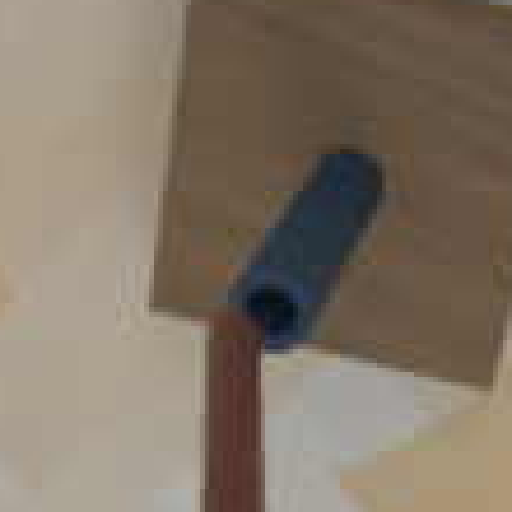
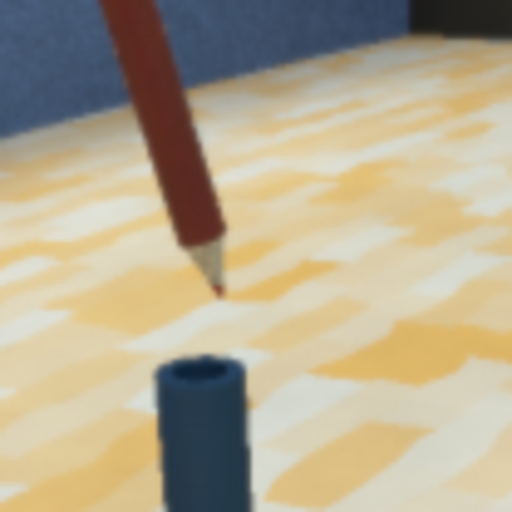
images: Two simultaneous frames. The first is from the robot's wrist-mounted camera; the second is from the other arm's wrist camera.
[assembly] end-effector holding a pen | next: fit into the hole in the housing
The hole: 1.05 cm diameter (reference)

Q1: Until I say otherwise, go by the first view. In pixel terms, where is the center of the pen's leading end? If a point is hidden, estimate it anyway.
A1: [232, 306]
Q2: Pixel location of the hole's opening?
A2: [270, 311]
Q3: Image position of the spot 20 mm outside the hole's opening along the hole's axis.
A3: [244, 354]
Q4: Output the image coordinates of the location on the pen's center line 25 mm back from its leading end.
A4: [232, 363]
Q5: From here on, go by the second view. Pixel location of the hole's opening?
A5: [199, 370]
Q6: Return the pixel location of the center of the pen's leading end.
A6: [222, 298]
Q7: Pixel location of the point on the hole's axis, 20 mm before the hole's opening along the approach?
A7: [193, 265]
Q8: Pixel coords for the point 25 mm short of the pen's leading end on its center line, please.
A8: [180, 166]
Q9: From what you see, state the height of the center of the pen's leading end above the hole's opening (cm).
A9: 1.53
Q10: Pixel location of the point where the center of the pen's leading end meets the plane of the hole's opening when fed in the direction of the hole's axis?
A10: [226, 380]
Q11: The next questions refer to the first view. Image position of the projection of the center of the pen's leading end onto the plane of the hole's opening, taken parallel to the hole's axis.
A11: [252, 276]
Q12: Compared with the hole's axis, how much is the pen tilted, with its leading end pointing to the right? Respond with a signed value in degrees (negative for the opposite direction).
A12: -14.2
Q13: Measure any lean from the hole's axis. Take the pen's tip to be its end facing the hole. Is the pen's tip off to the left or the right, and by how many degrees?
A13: The left, 14.2°
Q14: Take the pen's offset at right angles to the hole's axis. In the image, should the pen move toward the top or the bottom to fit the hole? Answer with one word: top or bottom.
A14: bottom
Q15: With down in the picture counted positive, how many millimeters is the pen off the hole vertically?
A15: -6.7 mm
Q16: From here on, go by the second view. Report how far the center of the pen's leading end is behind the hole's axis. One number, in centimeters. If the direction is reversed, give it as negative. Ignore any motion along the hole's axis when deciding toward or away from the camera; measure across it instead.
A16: -0.58
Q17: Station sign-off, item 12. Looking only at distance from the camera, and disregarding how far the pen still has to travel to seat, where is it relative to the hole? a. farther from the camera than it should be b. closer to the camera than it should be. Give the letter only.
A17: b
